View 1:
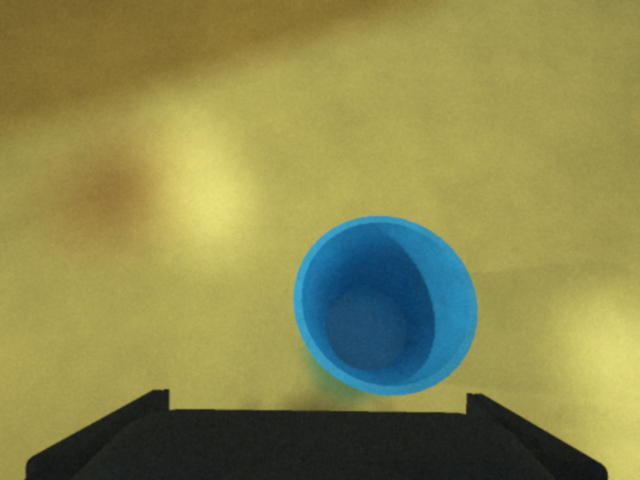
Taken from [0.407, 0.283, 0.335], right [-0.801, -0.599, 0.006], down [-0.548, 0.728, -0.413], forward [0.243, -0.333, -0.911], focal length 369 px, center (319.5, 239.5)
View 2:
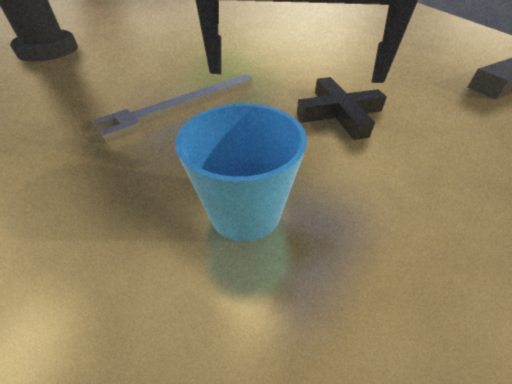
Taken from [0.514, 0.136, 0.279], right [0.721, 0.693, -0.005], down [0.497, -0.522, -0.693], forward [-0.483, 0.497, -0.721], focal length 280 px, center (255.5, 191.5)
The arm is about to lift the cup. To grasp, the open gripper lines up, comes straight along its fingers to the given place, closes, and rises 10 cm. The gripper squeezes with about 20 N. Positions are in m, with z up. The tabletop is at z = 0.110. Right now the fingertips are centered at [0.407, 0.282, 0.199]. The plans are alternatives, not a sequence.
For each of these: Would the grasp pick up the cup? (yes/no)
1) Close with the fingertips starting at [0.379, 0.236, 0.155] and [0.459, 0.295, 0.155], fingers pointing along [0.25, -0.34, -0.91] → no
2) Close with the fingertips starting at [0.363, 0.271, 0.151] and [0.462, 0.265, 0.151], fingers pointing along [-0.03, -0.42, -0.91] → no
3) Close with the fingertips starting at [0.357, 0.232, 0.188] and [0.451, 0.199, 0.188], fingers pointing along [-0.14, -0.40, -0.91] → no
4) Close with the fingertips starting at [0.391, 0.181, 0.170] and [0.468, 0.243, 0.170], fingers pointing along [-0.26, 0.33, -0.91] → no
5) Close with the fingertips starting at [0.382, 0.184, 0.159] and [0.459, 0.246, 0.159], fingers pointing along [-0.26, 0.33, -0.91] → yes
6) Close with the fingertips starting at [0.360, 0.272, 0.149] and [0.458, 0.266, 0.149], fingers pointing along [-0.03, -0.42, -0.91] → no
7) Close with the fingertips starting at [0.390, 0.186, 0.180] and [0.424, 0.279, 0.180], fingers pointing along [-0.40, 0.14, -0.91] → yes
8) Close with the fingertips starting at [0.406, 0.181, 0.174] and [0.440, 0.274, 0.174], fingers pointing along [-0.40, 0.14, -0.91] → yes
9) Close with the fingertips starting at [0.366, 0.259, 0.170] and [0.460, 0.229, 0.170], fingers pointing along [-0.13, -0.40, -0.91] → yes
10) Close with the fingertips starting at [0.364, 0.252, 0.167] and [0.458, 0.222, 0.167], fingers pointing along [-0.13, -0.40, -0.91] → yes
